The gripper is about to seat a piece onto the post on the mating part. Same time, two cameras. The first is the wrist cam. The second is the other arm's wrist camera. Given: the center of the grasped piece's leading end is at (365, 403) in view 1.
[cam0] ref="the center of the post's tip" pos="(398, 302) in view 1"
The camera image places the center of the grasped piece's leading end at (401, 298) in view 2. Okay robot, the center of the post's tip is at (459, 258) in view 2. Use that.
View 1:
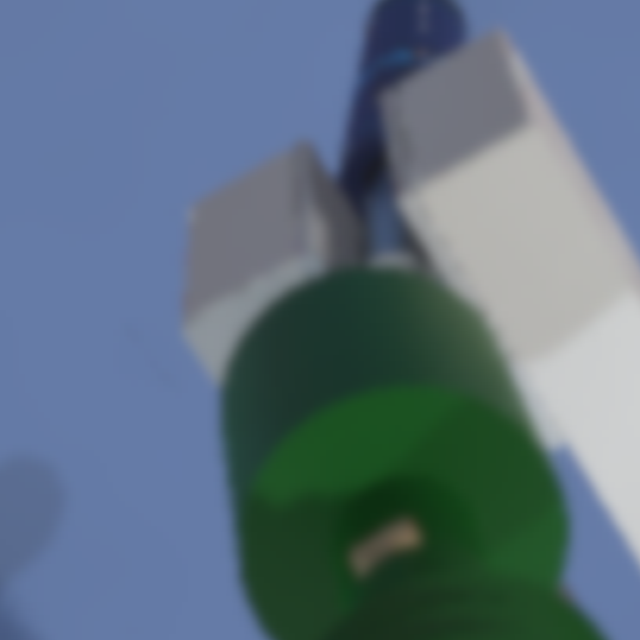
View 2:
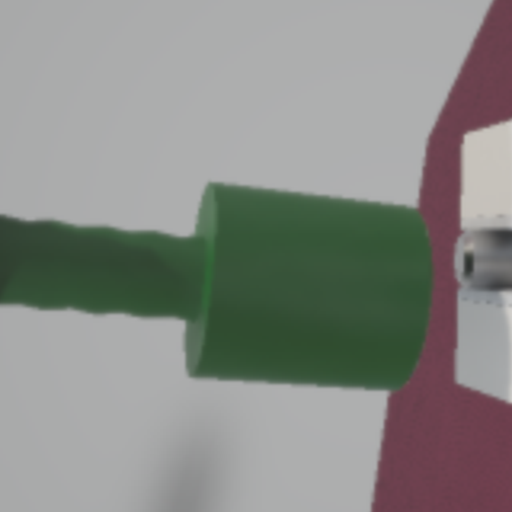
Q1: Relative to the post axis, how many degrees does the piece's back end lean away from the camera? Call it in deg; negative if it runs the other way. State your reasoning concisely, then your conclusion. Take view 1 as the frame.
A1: If it were straight, the piece would be seen about 17° from end-on
It's seen about 23° from end-on
Its back end leans 23 - 17 = 6° farther from the camera, so its leading end points closer to the camera
Answer: 6
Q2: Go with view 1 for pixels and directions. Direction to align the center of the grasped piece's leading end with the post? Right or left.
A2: right
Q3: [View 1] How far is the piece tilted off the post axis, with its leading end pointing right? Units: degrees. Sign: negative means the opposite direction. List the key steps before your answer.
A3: Leading end at (365, 403)
20 mm back along its center line: (406, 548)
If it were straight, that would be at (353, 515)
The difference has a component of 55.4 px right
At about 18.89 px/mm, that's 55.4 / 18.89 = 2.9 mm
Its back end leans asin(2.9 / 20) = 8° that way, so its leading end points left
Answer: -8
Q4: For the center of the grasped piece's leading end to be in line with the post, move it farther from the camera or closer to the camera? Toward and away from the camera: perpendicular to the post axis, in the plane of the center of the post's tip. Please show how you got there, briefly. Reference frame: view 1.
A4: View 1: leading end at (365, 403), post at (398, 302)
View 2: leading end at (401, 298), post at (459, 258)
Let g be the gap along the axis, d the offset away from view 1's camera, and s the offset to the right in view 1
s ≈ -1.5 mm
In view 1 it looks 6.2 mm out along the axis: 0.25 g + 0.97 d + 0.02 s = 6.2
In view 2 it looks 5.5 mm out along the axis: 0.98 g - 0.17 d - 0.12 s = 5.5
Solving: g = 6.3 mm, d = 4.8 mm
Answer: closer
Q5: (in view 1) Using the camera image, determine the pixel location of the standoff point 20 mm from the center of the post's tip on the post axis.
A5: (392, 394)
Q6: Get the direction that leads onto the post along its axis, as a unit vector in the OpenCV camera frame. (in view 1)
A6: [0.01, -0.17, 0.99]
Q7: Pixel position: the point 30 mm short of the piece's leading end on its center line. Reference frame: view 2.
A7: (78, 267)
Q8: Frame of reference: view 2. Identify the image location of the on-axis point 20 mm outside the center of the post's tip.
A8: (259, 252)
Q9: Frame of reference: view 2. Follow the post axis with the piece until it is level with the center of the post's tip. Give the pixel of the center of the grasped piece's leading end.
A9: (465, 299)
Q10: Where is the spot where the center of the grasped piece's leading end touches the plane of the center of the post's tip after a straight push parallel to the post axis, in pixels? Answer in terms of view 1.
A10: (368, 374)
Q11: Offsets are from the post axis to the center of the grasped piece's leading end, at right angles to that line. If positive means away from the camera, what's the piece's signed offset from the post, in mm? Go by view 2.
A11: -3.0 mm
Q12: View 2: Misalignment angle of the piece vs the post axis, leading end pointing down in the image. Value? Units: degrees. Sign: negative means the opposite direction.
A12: 4
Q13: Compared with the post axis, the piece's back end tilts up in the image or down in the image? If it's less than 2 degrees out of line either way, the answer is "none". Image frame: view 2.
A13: up
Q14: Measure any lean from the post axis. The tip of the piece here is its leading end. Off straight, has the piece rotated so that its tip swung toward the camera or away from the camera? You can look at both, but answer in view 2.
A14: Away from the camera
